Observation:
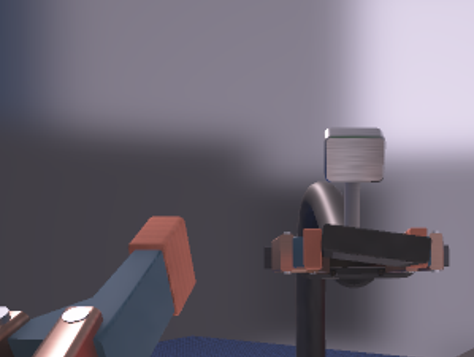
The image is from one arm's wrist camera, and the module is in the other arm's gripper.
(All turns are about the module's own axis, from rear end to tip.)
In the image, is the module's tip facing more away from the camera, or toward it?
Toward
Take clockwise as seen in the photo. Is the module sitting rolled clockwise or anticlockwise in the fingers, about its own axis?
Clockwise
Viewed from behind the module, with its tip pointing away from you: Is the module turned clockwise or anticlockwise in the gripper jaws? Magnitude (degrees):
Anticlockwise, 8°
